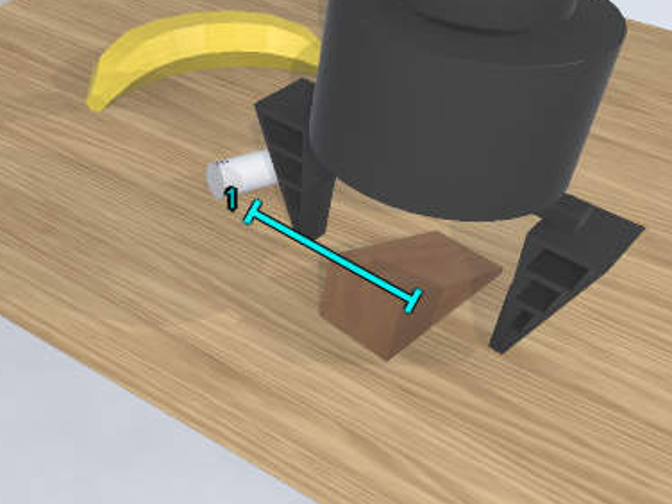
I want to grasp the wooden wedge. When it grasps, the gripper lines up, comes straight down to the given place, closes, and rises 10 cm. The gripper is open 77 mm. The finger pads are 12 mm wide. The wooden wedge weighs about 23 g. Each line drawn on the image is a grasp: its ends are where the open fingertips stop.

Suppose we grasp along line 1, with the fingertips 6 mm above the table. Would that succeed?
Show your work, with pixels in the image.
Open fingertips: (252, 211) and (413, 300)
Way in: a finger hits the wooden wedge at (417, 279).
Answer: No
